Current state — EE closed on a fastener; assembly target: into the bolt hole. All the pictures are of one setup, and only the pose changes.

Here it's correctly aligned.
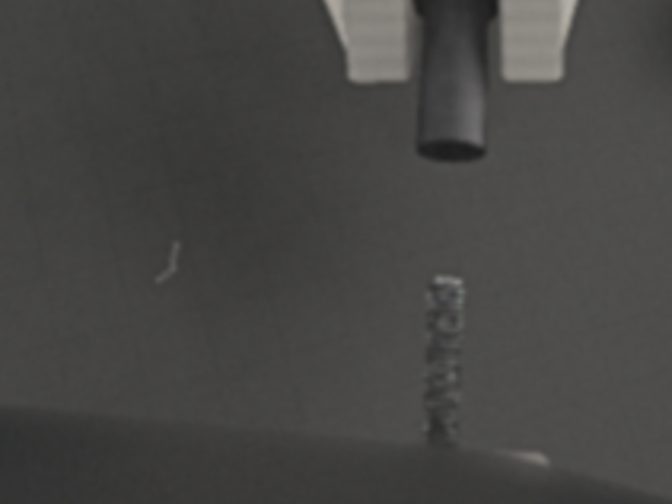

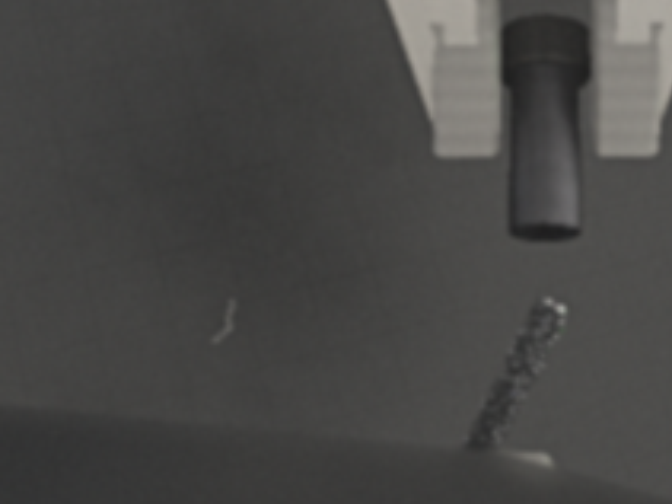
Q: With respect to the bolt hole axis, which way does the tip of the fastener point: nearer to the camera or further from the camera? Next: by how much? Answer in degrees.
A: 1 degree further
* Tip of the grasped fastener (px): (552, 306)
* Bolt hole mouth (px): (544, 232)
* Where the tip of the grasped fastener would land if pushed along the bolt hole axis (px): (552, 236)
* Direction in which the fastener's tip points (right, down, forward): [0.46, -0.81, 0.36]

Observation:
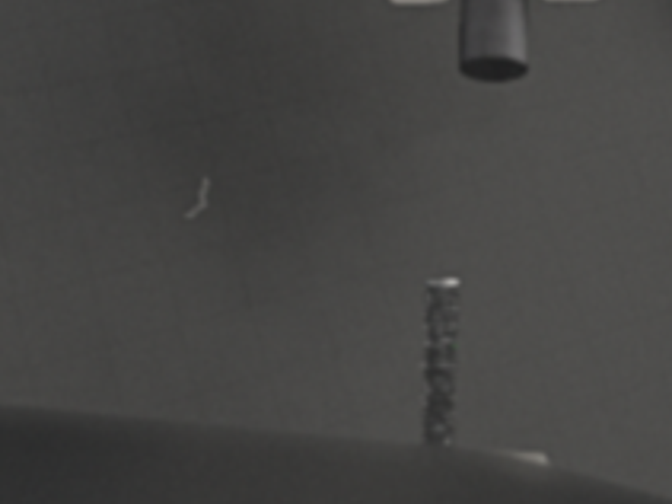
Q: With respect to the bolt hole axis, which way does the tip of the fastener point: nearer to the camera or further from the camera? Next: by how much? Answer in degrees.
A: 4 degrees nearer
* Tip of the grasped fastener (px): (442, 281)
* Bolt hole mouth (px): (493, 69)
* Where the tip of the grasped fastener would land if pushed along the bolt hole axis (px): (447, 69)
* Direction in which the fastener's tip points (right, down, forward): [0.00, -0.95, 0.31]

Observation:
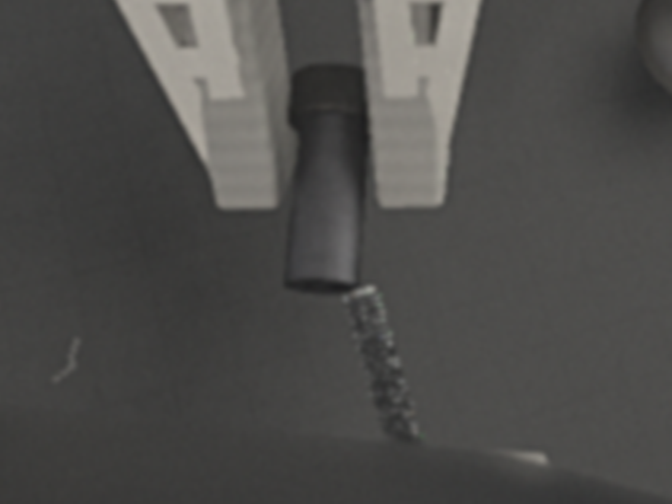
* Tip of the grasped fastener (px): (360, 293)
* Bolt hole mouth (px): (321, 286)
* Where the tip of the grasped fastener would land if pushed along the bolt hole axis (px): (360, 286)
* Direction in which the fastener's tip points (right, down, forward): [-0.34, -0.88, 0.34]

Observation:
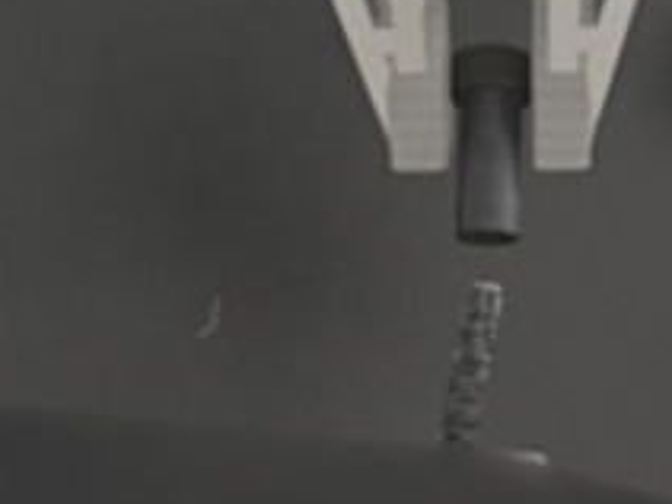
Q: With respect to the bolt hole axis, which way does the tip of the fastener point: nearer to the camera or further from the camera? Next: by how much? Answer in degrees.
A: 5 degrees further
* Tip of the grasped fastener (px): (486, 288)
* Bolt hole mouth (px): (487, 237)
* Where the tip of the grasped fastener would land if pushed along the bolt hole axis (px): (487, 211)
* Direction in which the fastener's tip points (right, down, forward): [0.17, -0.86, 0.47]

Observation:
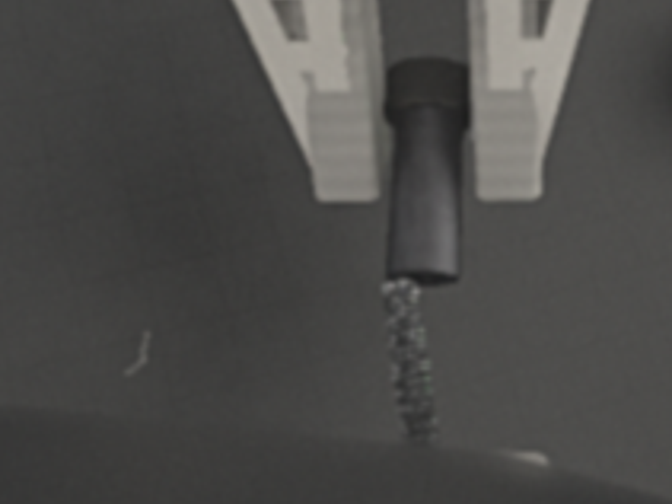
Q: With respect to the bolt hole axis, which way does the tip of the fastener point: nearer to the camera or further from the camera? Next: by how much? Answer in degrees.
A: 2 degrees further
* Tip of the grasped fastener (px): (399, 285)
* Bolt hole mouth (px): (422, 278)
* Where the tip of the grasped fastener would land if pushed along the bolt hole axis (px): (400, 278)
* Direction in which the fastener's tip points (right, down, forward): [-0.18, -0.90, 0.39]
